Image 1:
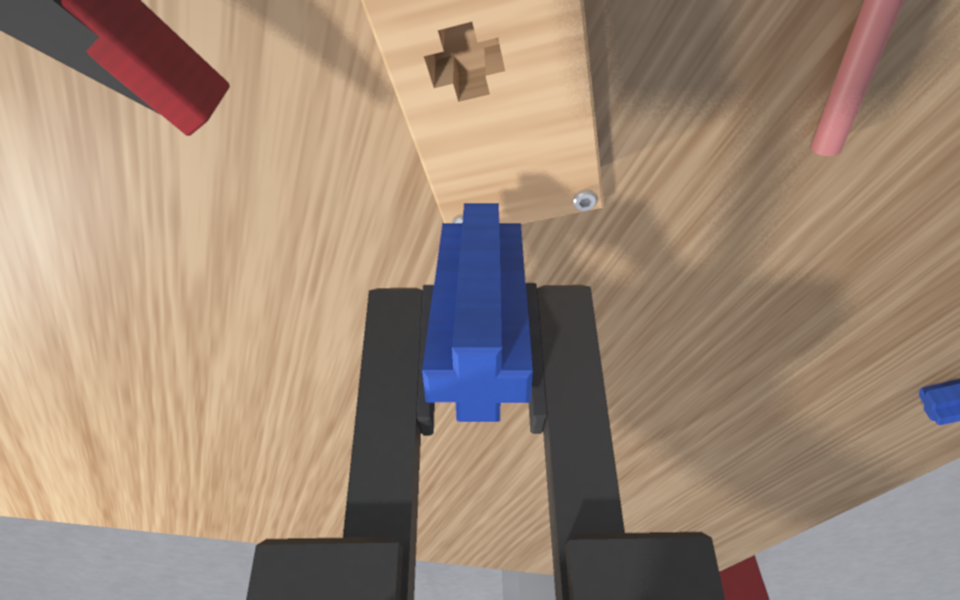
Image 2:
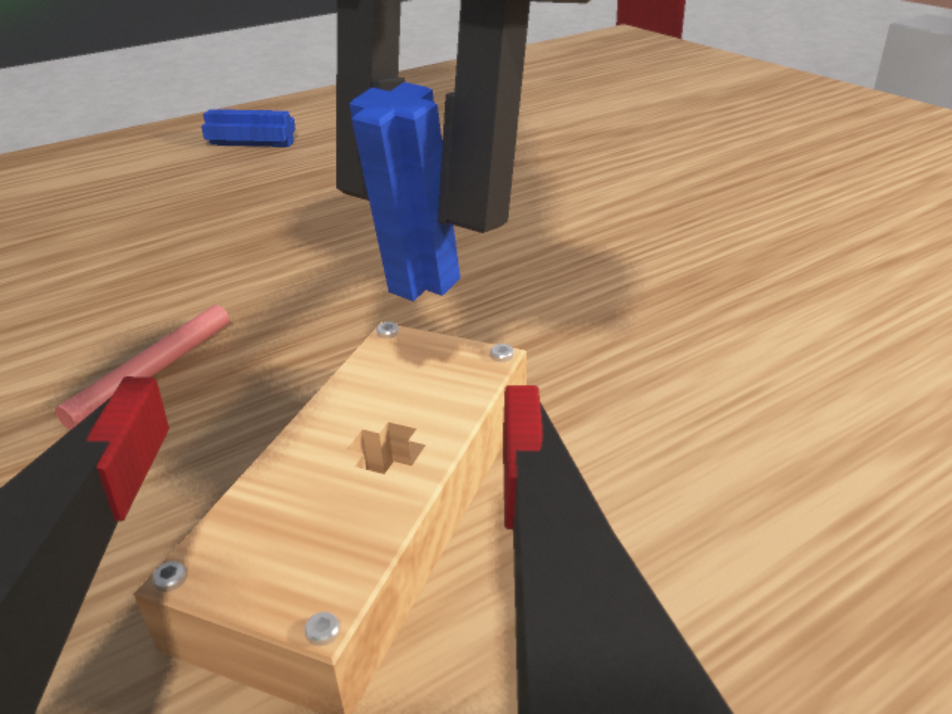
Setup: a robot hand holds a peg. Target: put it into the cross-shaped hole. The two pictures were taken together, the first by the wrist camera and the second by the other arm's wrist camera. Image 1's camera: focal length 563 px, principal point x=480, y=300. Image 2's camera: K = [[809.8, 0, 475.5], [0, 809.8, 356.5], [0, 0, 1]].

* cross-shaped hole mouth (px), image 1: x=464, y=63
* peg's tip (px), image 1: x=481, y=235
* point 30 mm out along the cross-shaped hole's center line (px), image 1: x=464, y=130
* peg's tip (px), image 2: x=423, y=279
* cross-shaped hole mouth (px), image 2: x=386, y=447
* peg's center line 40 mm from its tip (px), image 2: x=397, y=130
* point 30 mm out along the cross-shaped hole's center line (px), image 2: x=373, y=348
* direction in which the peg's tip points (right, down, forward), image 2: [0.09, 0.73, 0.68]
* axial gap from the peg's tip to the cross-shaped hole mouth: 35.9 mm
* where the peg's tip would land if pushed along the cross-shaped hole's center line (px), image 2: x=432, y=395
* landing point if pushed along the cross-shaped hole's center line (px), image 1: x=479, y=148
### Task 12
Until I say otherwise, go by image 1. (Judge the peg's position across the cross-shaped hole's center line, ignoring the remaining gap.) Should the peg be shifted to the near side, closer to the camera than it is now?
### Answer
Yes
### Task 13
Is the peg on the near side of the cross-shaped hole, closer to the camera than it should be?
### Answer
No
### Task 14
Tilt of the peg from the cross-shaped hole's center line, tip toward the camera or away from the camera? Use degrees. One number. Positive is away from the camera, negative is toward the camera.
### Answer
+9
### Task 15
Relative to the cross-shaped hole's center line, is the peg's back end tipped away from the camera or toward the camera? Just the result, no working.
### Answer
toward
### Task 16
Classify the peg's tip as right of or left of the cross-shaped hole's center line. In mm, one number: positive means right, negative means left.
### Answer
+3.2
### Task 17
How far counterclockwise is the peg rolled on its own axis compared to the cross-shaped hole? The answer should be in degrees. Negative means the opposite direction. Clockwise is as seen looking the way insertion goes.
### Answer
-13
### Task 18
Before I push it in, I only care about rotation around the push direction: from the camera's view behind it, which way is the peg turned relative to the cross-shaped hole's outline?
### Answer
Clockwise
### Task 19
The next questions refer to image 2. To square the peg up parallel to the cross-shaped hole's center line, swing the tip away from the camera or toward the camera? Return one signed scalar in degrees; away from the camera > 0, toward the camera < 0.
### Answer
-8
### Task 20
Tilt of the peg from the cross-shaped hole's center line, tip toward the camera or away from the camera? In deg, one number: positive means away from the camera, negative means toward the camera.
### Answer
+8
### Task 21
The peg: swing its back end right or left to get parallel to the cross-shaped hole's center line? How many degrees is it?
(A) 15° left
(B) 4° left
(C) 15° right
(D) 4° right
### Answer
D
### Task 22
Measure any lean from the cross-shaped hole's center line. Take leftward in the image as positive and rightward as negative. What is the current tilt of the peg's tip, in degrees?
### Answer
-4°
